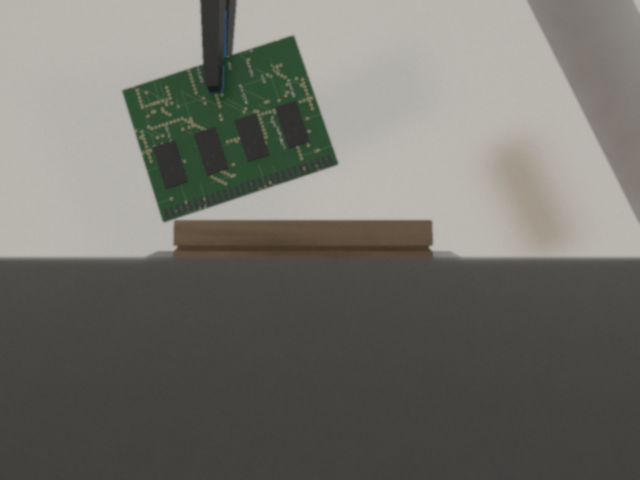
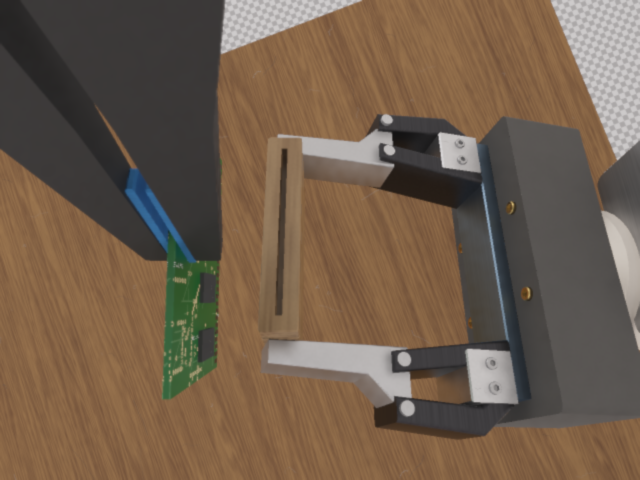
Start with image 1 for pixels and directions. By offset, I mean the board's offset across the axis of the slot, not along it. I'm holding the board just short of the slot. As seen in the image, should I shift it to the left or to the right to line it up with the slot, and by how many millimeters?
To the right, 16.0 mm
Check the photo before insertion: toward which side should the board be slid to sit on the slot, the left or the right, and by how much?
The right, 16.0 mm
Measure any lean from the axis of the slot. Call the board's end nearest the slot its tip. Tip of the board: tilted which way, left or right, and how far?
19° to the right
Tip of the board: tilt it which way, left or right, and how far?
19° to the left
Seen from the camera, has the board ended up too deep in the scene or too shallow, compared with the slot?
Too deep
